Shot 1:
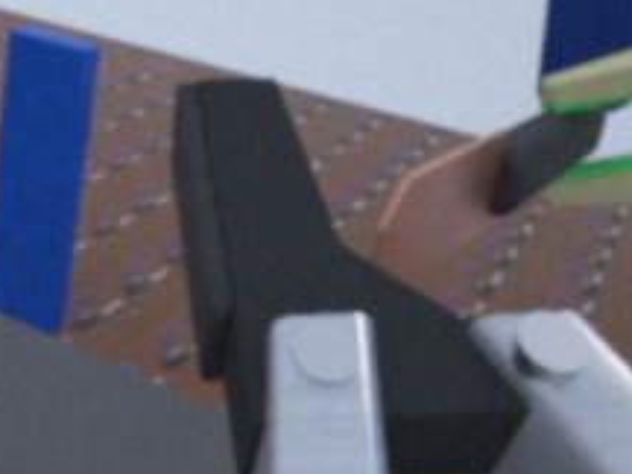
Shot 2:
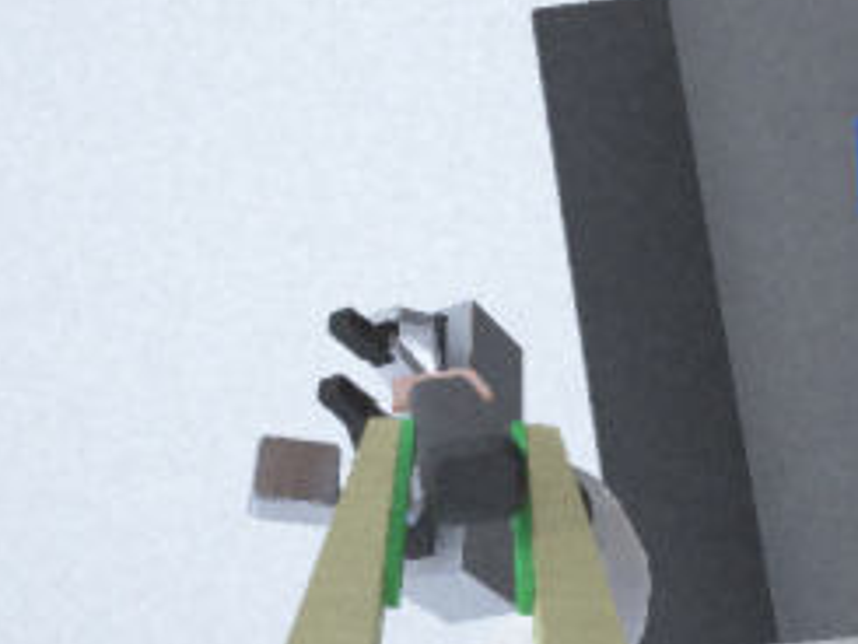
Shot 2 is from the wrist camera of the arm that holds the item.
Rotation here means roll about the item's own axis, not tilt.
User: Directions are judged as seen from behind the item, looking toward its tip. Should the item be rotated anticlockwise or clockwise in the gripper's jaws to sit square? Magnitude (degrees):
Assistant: Clockwise, 9 degrees
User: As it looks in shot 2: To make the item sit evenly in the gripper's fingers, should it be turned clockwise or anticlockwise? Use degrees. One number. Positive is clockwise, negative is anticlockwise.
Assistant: 9
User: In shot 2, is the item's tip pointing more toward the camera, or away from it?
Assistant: Away
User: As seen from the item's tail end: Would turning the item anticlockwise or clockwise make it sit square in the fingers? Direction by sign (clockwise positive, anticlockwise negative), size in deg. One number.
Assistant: 9
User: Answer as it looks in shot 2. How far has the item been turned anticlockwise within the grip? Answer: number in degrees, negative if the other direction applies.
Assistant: 9
